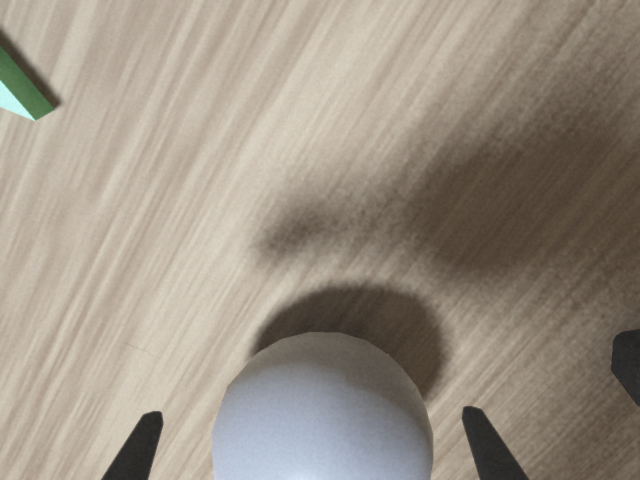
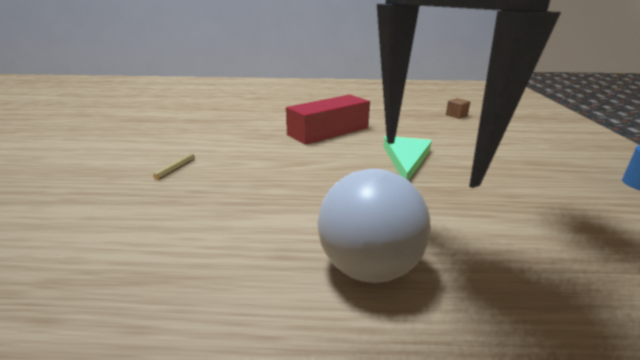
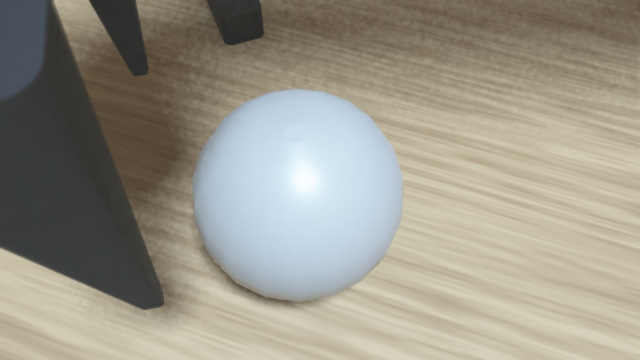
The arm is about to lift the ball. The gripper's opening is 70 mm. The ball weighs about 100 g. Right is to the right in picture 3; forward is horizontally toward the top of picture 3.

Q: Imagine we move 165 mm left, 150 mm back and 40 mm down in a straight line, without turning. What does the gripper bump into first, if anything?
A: Nothing
